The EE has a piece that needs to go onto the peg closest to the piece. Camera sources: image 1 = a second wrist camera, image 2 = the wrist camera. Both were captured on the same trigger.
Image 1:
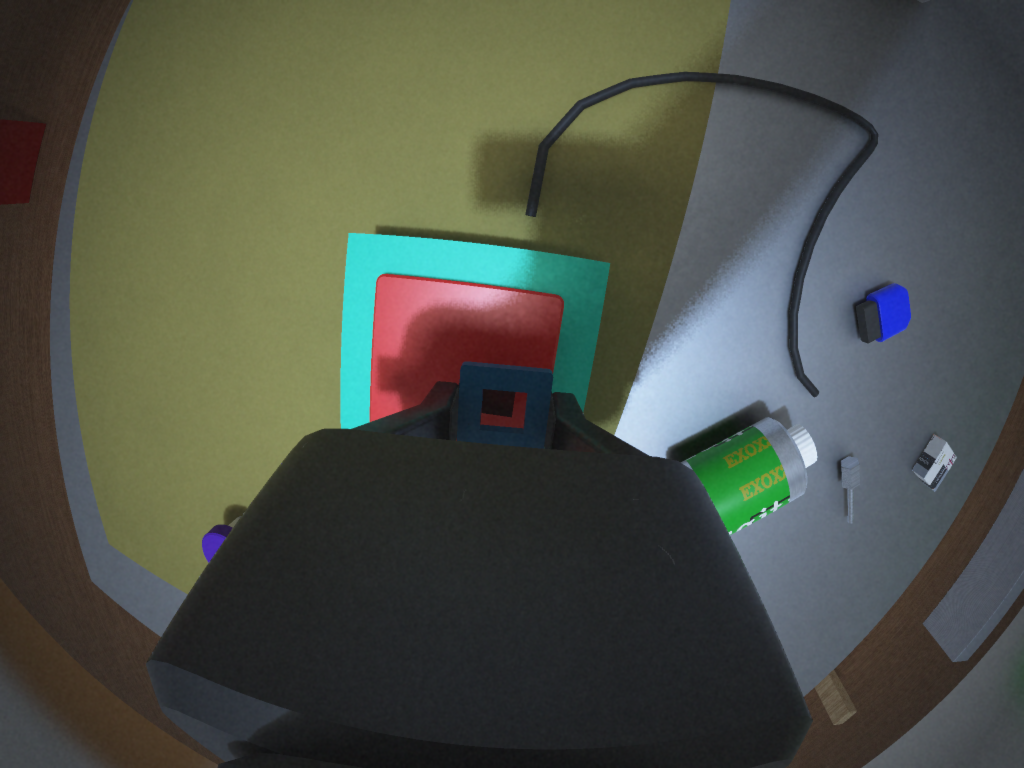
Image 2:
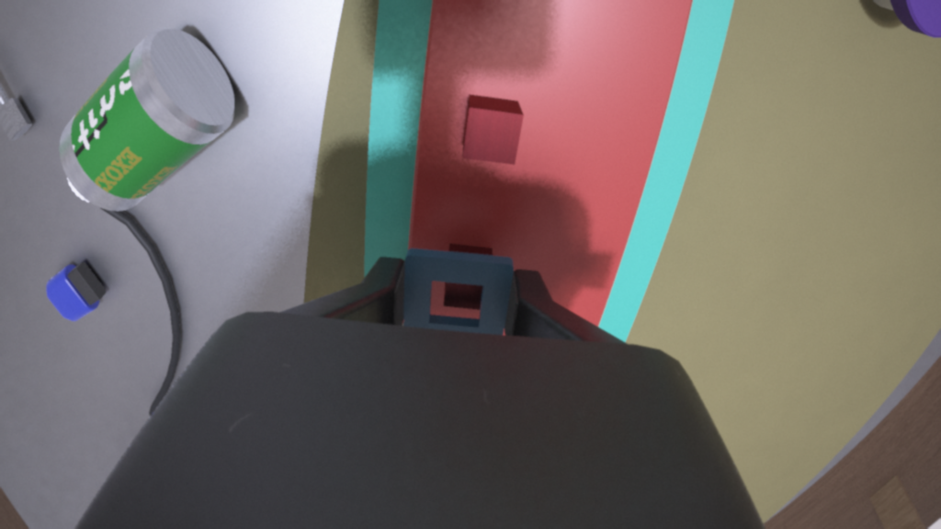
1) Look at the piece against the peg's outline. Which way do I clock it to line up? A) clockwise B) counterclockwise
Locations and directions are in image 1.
A

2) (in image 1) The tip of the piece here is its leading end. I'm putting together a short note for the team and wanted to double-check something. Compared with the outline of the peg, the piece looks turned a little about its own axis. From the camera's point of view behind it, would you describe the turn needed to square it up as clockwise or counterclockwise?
Clockwise

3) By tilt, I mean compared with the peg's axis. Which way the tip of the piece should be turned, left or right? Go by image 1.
It should be turned to the right.

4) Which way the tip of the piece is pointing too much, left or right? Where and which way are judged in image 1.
It points too much to the left.

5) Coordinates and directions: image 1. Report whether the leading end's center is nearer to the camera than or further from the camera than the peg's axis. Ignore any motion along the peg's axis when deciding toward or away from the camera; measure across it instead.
Further

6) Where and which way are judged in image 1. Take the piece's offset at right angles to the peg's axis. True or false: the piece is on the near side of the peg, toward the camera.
False

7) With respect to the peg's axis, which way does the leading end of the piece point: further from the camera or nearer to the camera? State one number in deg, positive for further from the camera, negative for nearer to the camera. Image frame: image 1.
-2
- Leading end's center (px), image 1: (503, 406)
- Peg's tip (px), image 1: (494, 396)
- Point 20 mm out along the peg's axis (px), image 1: (489, 417)
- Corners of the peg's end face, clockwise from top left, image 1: (477, 374), (517, 380), (511, 417), (473, 411)
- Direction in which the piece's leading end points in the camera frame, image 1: [0.01, -0.34, 0.94]
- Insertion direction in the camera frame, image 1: [0.04, -0.30, 0.95]
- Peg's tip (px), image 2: (468, 290)
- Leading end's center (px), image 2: (456, 296)
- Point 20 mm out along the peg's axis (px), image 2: (468, 334)
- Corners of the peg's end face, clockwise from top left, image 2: (448, 269), (494, 274), (487, 310), (443, 306)
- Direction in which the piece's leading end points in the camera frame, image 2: [0.03, -0.50, 0.87]
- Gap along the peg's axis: 5.3 mm
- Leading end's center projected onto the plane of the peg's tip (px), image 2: (456, 285)
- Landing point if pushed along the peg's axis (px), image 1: (504, 401)

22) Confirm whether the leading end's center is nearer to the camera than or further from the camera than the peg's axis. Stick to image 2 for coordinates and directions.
Nearer
